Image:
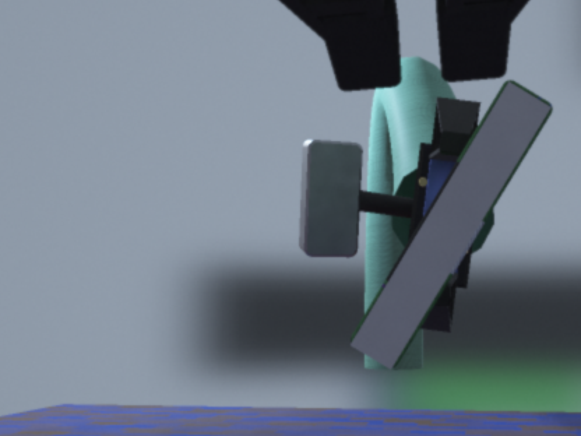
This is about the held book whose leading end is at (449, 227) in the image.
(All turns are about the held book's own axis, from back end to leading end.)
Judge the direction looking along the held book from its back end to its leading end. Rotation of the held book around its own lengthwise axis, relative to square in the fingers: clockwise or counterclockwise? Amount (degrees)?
counterclockwise, 24°
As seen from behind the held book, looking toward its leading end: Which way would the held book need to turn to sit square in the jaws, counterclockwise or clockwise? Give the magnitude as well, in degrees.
clockwise, 24°
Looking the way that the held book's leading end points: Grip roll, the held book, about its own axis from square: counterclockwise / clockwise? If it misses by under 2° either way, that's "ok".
counterclockwise
